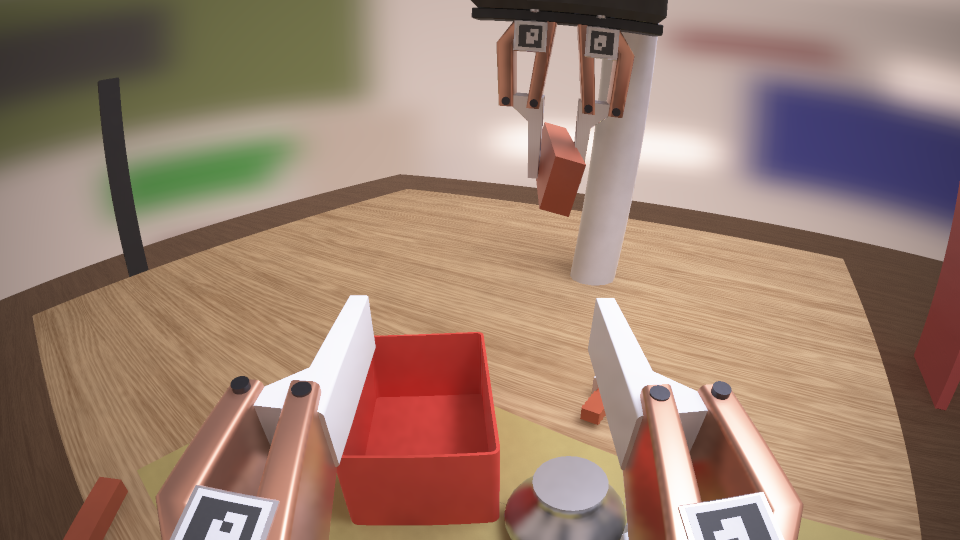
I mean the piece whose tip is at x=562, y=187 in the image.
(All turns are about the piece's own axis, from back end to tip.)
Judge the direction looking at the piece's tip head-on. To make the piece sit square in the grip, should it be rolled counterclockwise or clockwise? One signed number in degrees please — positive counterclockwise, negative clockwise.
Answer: 11

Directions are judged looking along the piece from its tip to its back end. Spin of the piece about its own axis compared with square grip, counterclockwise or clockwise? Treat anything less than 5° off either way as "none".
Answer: clockwise

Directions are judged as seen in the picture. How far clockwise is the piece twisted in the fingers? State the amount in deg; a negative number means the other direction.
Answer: 11

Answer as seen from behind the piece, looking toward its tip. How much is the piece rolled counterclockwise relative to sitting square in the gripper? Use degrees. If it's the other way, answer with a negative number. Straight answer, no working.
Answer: 11
